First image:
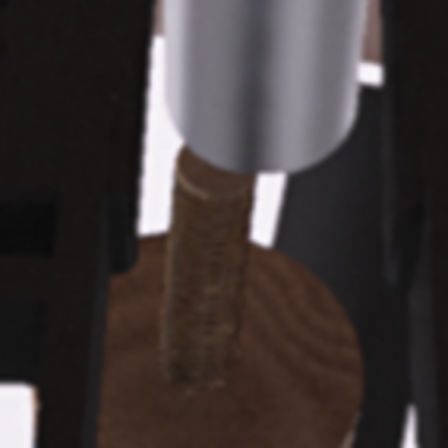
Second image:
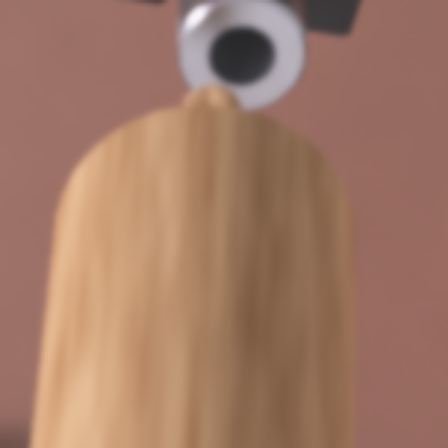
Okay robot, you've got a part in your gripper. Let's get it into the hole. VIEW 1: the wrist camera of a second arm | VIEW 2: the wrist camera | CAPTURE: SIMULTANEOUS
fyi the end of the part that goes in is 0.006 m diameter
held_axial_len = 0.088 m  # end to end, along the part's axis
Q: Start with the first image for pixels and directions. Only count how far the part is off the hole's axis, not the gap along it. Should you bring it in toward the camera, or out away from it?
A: In toward the camera
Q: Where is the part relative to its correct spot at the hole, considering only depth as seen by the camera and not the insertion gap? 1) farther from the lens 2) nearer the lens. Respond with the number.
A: 1
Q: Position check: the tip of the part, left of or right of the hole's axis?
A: left
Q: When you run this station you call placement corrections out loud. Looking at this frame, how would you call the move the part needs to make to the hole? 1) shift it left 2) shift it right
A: 2
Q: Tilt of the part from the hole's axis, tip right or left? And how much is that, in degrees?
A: right, 3 deg
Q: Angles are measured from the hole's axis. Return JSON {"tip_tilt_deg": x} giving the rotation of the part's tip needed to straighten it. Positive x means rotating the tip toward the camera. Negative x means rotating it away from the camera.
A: {"tip_tilt_deg": 7}
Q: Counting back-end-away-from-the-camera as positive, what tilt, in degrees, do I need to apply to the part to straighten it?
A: 7 degrees
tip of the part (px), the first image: [216, 162]
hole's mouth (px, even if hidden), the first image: [259, 98]
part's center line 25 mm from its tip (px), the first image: [194, 385]
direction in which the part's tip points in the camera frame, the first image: [0.05, -0.80, -0.60]
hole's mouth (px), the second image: [241, 56]
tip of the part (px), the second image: [211, 112]
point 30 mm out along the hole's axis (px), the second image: [242, 264]
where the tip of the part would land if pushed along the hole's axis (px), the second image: [212, 58]
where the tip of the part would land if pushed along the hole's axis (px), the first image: [219, 86]
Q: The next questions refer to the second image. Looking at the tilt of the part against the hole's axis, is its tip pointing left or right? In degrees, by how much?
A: right, 1 deg
